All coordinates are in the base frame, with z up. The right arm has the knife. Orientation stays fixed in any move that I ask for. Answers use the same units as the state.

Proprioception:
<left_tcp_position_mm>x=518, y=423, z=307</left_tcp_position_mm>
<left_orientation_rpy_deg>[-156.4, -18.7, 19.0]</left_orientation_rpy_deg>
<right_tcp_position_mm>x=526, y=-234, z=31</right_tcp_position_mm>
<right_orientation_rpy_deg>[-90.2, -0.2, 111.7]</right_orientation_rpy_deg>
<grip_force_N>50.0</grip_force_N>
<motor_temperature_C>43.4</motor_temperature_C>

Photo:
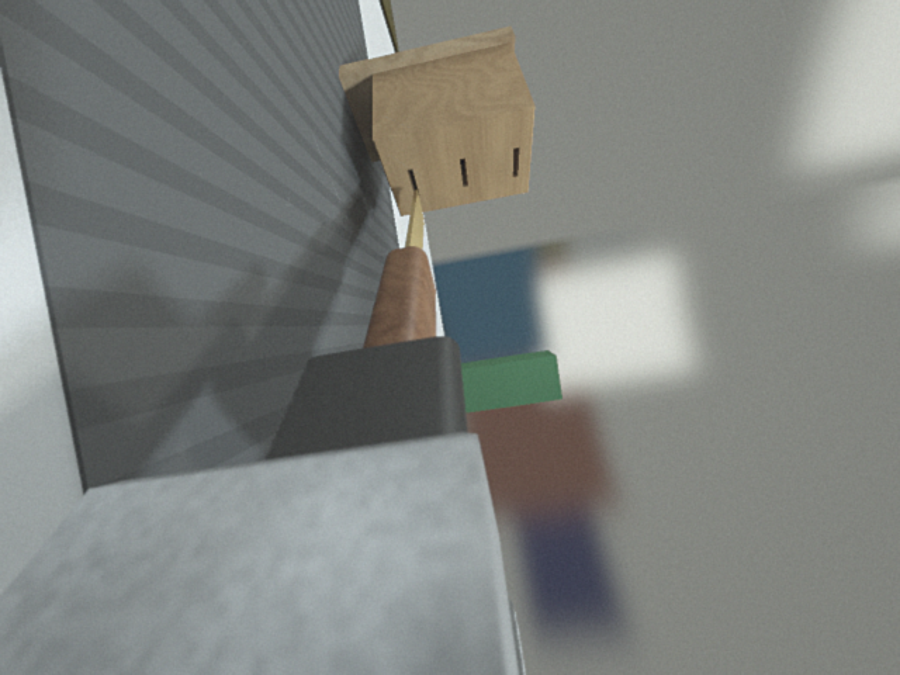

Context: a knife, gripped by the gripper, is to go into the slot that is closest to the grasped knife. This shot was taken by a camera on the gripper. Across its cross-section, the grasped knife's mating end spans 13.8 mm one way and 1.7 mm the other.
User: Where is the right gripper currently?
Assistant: x=526, y=-234, z=31
